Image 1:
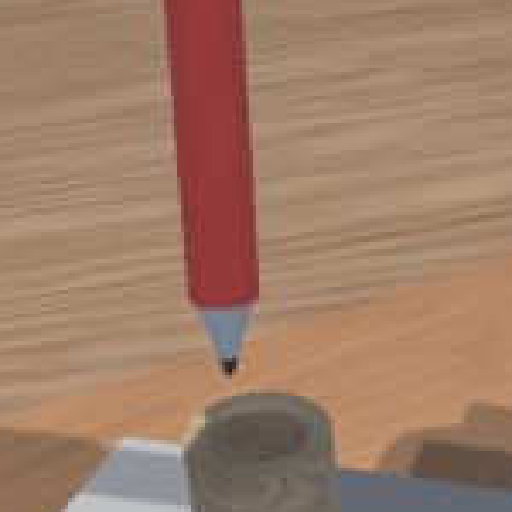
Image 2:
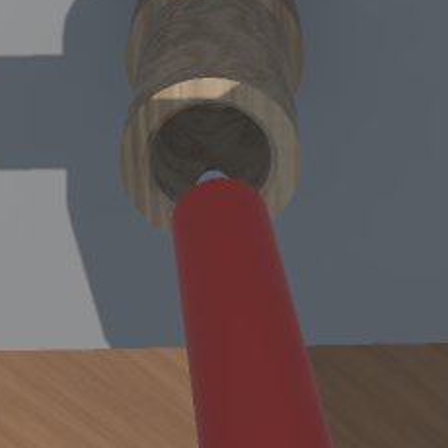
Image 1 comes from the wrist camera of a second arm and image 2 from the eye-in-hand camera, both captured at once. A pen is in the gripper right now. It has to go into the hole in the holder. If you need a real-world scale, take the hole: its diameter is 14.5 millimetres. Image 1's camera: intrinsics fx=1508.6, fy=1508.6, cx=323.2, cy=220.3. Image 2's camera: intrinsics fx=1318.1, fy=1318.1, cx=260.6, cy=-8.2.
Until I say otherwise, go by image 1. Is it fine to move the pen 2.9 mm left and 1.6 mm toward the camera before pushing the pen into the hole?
Not yet. That move goes the wrong way. Swing the pen's tail end 2° left and 6° toward the camera, pivoting on its leading end. Move the pen 2.9 mm right and 1.6 mm toward the camera. Then guide it straight in.
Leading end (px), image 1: (229, 374)
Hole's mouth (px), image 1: (257, 431)
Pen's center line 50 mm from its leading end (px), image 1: (204, 26)
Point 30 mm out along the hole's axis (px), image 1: (236, 244)
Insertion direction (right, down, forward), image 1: [0.08, 0.90, 0.43]
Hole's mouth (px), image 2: (210, 162)
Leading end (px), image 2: (210, 170)
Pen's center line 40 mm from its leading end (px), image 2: (252, 381)
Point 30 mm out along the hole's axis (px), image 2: (205, 297)
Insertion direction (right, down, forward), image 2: [-0.02, -0.31, 0.95]
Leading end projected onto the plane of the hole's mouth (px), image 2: (211, 136)
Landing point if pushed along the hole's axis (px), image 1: (236, 428)
